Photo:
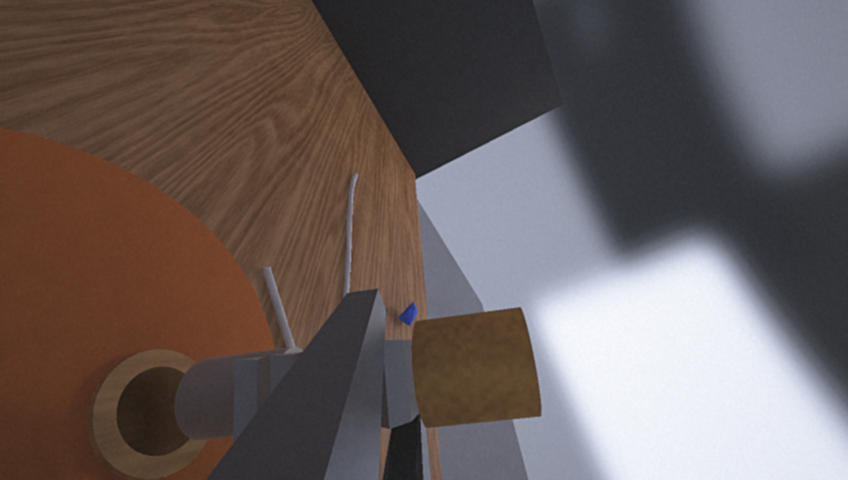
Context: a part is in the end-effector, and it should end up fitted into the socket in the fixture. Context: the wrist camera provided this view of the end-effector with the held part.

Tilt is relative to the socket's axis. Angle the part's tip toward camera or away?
away

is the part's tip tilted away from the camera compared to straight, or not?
no

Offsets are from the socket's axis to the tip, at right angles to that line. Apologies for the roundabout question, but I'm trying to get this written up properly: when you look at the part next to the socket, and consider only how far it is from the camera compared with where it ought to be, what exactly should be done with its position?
Move it closer to the camera

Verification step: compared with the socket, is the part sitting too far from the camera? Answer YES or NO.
YES

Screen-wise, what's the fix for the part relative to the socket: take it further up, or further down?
Take it further up on the screen.

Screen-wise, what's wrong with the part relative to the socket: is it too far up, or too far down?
It's too far down on the screen.

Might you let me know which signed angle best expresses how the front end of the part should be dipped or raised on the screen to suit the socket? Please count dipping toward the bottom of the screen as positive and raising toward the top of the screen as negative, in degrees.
+15.2°

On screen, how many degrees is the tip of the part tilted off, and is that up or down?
15.2°, up

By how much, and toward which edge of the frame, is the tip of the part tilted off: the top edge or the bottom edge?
15.2° toward the top edge
